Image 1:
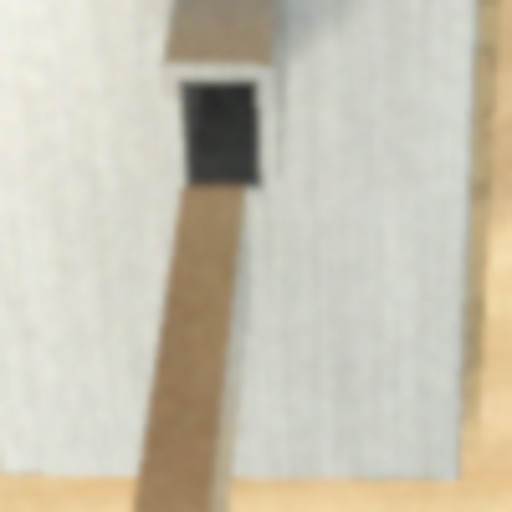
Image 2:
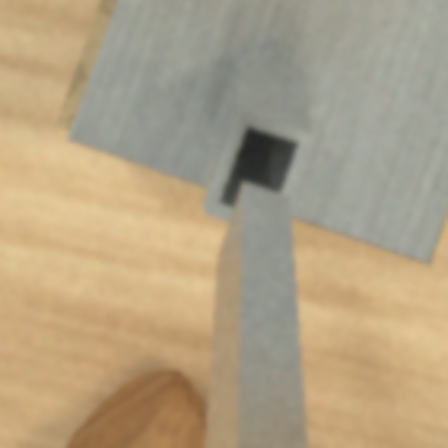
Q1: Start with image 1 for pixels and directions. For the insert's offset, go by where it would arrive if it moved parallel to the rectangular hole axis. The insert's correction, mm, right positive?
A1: -0.8 mm
